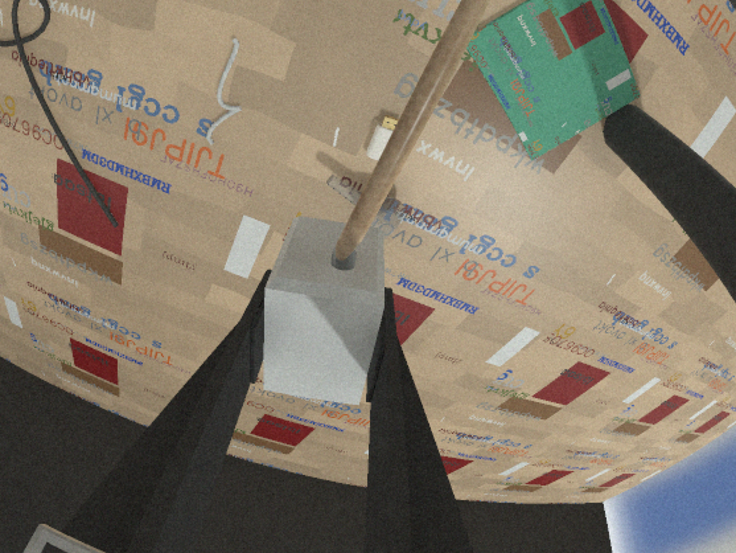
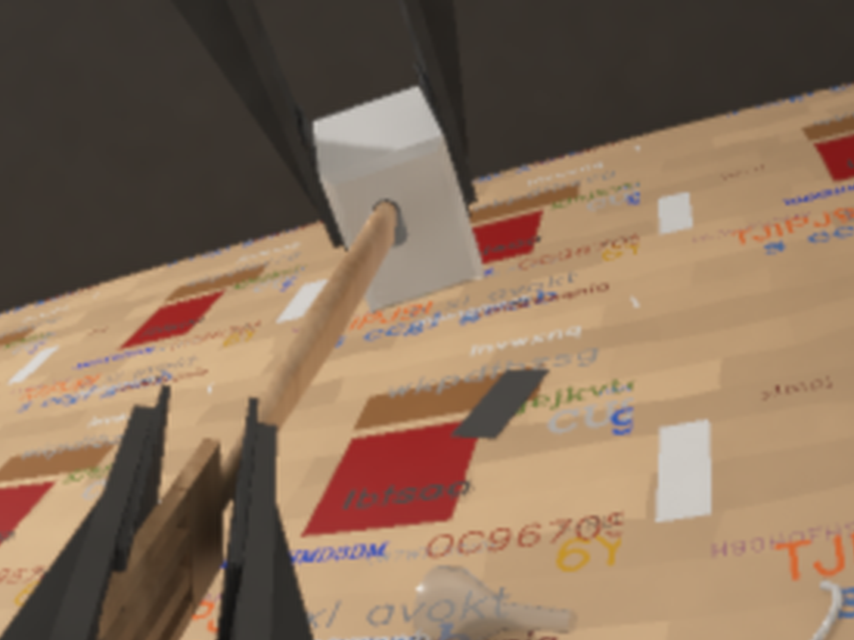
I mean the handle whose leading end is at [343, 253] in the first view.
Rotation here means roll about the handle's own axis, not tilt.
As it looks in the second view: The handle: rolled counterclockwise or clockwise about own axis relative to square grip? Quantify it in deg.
Counterclockwise, 8 deg

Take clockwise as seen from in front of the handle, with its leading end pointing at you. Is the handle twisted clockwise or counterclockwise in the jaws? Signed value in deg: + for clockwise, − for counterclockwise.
8

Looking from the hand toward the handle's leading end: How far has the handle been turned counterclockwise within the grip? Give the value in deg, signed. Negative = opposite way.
8

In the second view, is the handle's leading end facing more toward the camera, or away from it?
Away

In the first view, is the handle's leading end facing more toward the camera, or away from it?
Away
